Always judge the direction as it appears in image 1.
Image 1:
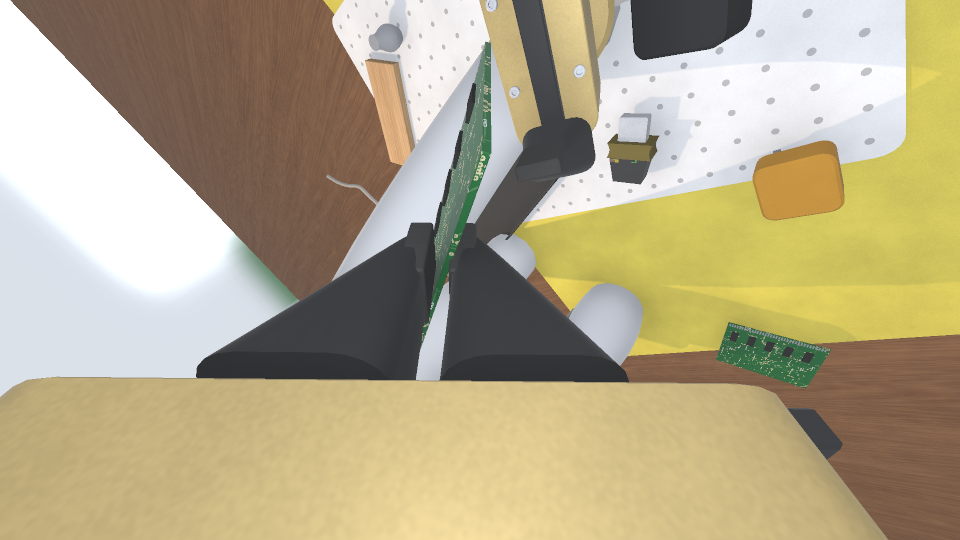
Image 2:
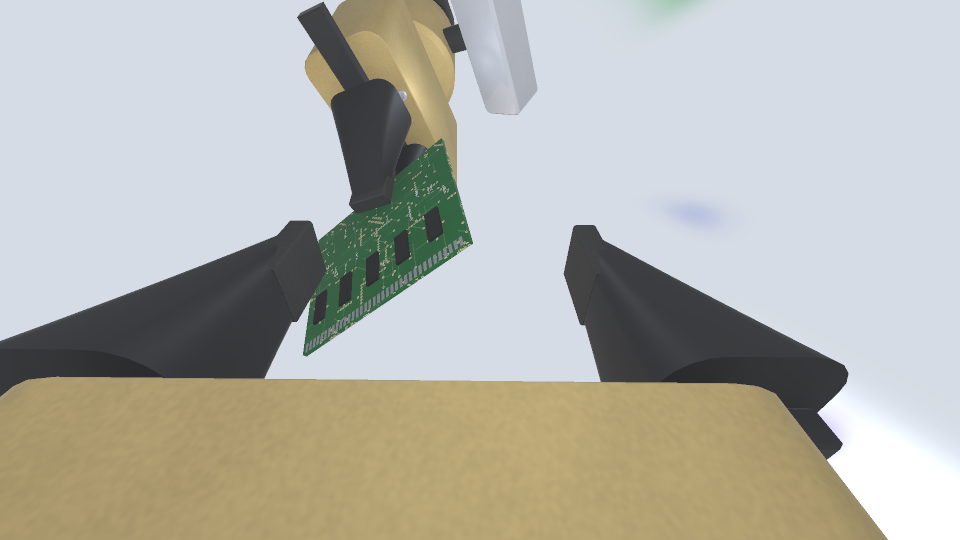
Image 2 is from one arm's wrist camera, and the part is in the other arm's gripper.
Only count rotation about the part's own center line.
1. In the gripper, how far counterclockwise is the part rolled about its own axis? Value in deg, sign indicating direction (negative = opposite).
-16
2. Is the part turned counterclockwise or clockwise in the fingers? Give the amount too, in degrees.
16° clockwise
